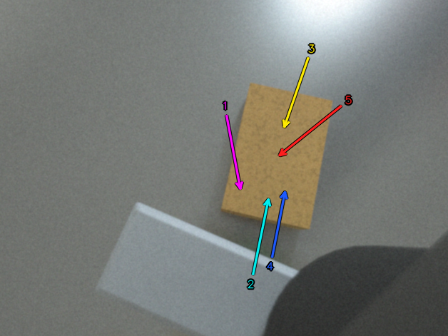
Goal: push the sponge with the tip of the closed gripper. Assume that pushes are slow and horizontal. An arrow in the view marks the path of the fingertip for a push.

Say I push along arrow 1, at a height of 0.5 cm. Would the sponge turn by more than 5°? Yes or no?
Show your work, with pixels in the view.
The push goes from (226, 115) to (240, 188).
In the view, it goes mostly down.
The center of mass is at (275, 157).
The push's line passes left of the center of mass.
Pushing down, left of the center of mass, turns it counterclockwise.
Answer: Yes
